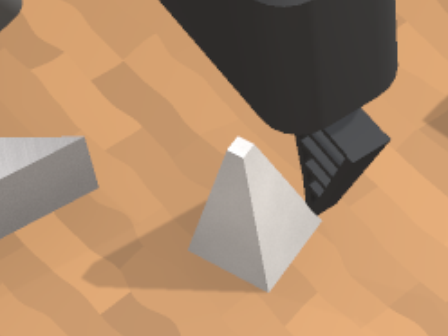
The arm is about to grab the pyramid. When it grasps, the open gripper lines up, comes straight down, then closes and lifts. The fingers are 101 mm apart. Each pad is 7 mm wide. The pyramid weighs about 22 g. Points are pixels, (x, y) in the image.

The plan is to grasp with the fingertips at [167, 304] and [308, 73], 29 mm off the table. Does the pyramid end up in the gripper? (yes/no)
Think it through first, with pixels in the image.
Way in: clear.
The fingers overlap it by 24 mm from their tips.
Width at the pads: 18 mm
Once gripped, the pads press on it about 15° from head-on.
Weight: about 22 g
Center of mass: [250, 209], 3 mm horizontally from the middle of where it's gripped
The pads can hold that.
Answer: yes
